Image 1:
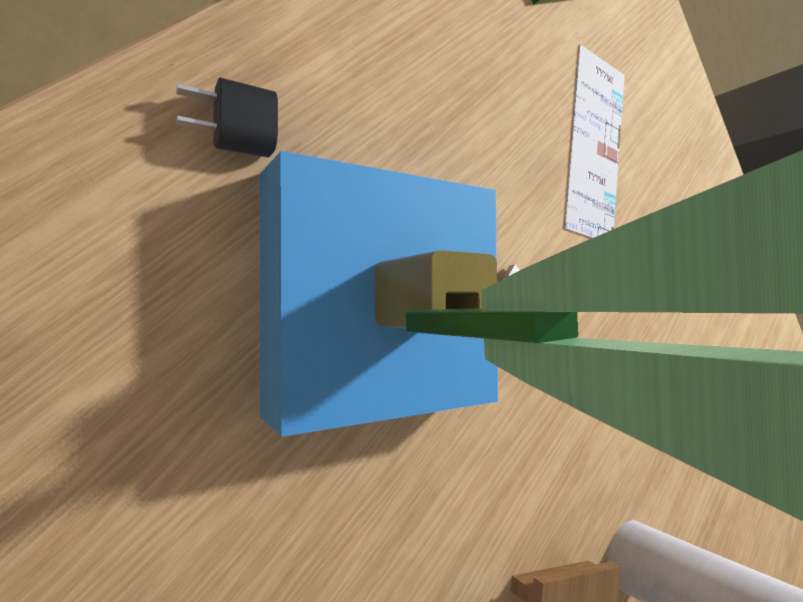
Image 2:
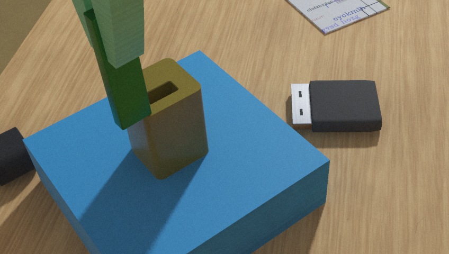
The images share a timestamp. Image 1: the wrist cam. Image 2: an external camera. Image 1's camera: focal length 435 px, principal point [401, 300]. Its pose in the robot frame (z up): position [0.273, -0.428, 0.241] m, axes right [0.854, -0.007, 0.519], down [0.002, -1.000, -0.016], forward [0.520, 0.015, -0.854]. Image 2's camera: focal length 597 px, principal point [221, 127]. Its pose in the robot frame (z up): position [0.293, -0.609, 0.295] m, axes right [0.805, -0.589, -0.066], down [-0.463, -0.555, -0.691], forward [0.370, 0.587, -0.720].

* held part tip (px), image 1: [424, 320]
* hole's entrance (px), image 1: [462, 302]
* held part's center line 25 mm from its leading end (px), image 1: [470, 322]
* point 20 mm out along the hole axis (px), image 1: [501, 301]
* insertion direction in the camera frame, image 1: [-0.52, 0.02, 0.85]
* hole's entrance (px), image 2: [159, 92]
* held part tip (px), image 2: [133, 117]
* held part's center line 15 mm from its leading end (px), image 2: [126, 92]
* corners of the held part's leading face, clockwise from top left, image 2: [113, 121], [143, 104], [152, 113], [122, 130]
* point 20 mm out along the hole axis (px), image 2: [153, 58]
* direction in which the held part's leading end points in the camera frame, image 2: [0.07, 0.69, 0.72]
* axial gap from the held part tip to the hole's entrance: 0.2 mm
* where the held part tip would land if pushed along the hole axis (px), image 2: [133, 117]
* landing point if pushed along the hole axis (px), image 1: [424, 320]

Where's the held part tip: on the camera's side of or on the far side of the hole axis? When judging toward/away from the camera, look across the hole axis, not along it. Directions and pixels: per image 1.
camera's side

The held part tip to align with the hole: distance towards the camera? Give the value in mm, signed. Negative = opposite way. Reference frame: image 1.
-17.4

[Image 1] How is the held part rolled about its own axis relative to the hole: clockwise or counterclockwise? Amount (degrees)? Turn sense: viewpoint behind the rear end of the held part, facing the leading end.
3.0° counterclockwise

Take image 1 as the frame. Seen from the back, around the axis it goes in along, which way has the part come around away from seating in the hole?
Counterclockwise

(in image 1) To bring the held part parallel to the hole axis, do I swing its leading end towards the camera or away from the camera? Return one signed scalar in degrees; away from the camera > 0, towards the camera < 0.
-0.3
